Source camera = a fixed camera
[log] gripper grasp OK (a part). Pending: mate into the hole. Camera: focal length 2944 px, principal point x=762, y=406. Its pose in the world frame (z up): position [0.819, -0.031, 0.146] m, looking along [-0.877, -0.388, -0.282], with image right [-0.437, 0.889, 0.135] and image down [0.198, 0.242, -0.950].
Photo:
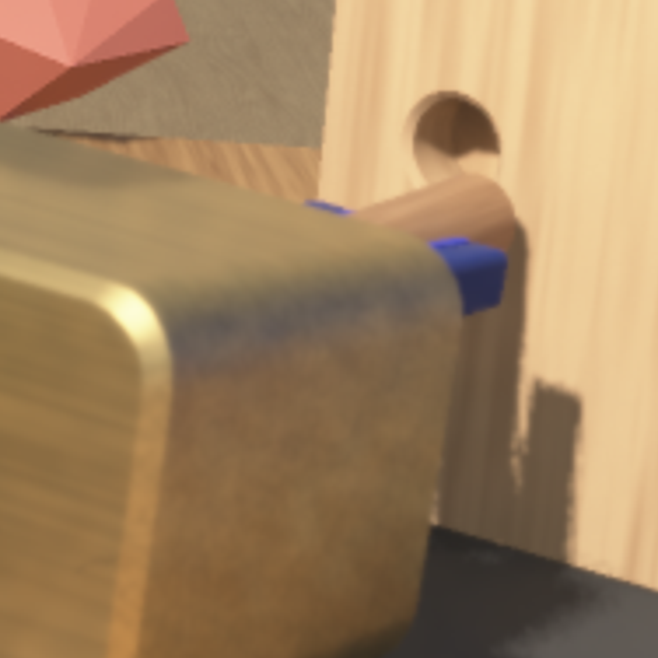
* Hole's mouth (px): x=451, y=149
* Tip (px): x=473, y=219
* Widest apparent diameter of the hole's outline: 101 px
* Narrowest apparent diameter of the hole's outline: 85 px
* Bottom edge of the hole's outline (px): x=464, y=198
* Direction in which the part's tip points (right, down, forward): [0.34, -0.22, 0.91]
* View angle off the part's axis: 27°
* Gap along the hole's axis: 6.1 mm
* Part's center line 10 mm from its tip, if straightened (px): x=436, y=229
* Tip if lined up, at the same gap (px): x=429, y=155
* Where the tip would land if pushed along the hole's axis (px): x=495, y=212
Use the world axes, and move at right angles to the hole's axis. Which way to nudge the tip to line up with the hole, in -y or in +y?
-y
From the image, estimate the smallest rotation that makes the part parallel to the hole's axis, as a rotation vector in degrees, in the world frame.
[0, 0, -5]
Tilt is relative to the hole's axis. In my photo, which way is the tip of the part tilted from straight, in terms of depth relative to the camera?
Away from the camera
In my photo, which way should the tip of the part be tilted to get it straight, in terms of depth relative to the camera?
Toward the camera
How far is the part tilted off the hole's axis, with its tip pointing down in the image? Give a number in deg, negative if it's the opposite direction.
-2
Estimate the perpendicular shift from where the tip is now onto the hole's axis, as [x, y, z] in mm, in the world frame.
[0.2, -8.2, 7.5]
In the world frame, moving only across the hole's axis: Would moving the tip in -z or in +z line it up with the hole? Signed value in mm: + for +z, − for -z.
7.5
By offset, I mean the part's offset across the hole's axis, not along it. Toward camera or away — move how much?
4.2 mm away from the camera.
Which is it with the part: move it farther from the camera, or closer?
Move it farther from the camera, 4.2 mm.
